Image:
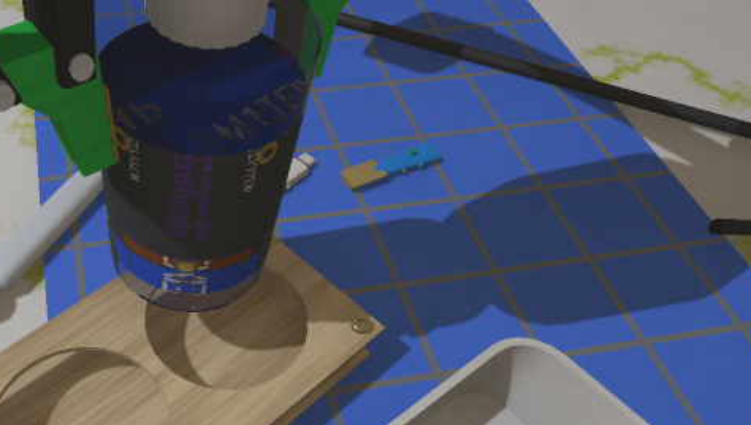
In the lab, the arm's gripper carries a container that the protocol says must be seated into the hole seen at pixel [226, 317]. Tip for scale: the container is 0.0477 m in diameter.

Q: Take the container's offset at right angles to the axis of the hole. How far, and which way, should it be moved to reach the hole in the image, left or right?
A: 12.8 mm right
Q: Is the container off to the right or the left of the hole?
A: It's off to the left.
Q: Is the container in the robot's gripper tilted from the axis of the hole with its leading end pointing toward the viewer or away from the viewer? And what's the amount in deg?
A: away, 1°
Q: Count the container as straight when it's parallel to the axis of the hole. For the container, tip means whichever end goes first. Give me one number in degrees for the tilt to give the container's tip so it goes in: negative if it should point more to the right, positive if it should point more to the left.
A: -3°
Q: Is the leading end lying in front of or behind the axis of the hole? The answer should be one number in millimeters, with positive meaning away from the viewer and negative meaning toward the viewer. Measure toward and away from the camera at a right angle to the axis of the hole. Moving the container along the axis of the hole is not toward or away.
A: 15.6
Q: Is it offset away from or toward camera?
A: Away
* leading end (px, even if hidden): (188, 252)
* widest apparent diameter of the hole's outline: 163 px
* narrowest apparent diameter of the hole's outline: 134 px
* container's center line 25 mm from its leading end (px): (193, 190)
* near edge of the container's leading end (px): (184, 310)
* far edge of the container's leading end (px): (192, 200)
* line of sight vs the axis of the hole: 35°
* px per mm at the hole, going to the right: 3.2
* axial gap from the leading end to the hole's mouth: 11.9 mm
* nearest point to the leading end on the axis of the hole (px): (228, 294)
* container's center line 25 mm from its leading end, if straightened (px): (188, 189)
